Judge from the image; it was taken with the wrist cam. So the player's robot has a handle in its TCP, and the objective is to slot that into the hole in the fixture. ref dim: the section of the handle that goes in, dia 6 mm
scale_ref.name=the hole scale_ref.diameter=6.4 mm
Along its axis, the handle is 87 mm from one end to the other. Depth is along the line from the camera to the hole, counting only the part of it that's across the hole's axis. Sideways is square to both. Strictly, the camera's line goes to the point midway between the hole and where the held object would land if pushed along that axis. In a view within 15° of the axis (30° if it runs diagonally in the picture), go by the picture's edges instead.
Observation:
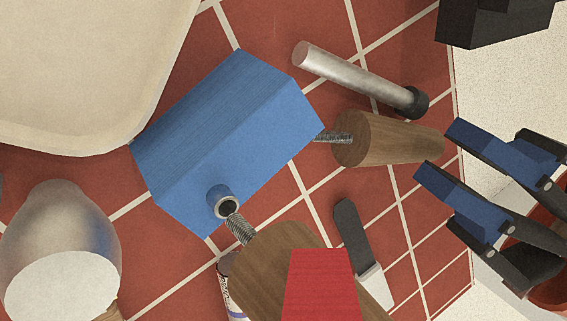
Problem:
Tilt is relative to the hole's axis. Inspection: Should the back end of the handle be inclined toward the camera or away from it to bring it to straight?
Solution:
The back end should be inclined 4° toward the camera.
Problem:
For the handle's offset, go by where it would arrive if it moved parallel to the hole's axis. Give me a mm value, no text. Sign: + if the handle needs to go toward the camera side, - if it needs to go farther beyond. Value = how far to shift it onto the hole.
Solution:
4
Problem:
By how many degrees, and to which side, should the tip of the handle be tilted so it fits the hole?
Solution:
5° to the right
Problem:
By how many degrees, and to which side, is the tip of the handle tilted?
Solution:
5° to the left
